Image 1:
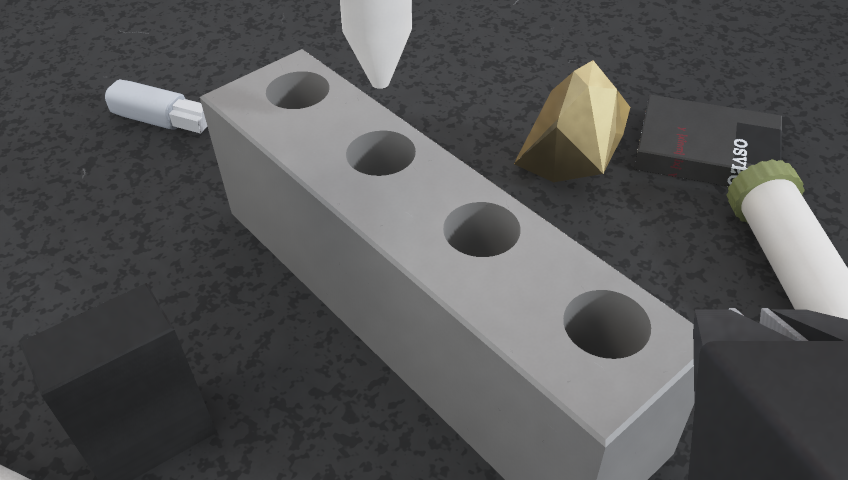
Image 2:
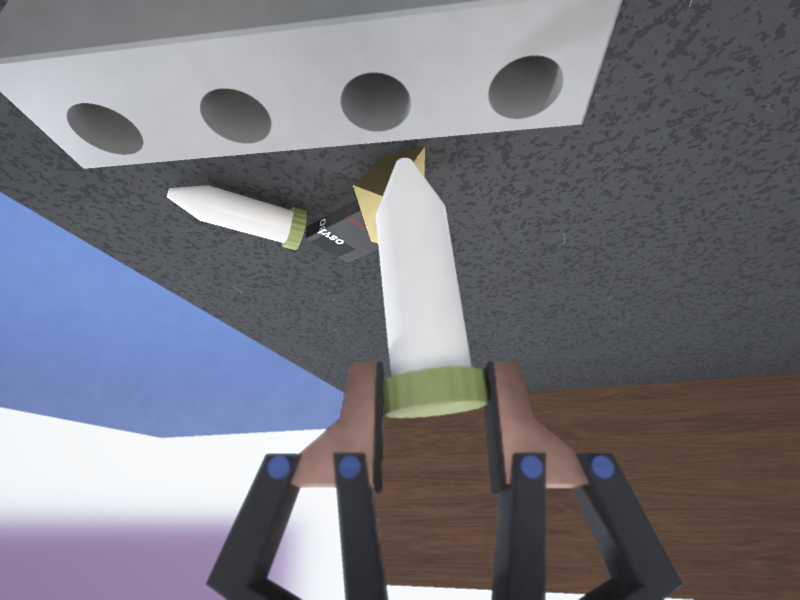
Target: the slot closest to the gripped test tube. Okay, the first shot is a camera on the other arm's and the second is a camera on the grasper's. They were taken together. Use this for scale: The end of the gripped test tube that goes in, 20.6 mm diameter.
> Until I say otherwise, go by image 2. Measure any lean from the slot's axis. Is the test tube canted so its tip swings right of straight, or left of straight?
Left

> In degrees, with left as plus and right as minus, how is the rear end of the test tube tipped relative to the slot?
-6°

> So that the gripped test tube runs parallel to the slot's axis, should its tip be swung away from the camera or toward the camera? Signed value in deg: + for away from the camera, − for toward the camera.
+4

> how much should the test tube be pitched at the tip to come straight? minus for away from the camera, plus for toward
-4°

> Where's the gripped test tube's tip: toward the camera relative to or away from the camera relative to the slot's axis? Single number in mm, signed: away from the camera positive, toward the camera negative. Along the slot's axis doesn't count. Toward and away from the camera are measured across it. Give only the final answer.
+7

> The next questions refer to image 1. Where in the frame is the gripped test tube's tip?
[380, 84]

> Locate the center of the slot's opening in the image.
[380, 152]

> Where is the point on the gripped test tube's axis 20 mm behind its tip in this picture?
[376, 23]

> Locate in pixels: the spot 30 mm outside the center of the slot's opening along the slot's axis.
[374, 72]

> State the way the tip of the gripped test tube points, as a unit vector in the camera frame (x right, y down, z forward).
[0.02, 0.78, 0.63]

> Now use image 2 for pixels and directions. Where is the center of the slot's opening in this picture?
[375, 104]

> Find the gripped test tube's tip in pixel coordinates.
[404, 163]

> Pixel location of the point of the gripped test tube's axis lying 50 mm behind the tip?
[423, 315]

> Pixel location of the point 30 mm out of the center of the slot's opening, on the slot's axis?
[373, 178]

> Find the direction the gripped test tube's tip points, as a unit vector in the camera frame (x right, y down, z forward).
[-0.10, -0.93, 0.36]

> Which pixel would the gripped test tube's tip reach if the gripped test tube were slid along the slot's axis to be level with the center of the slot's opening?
[403, 121]

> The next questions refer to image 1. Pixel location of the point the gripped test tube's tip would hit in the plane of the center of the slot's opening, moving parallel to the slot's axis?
[383, 130]

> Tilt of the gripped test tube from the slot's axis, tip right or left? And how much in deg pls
Left, 1°
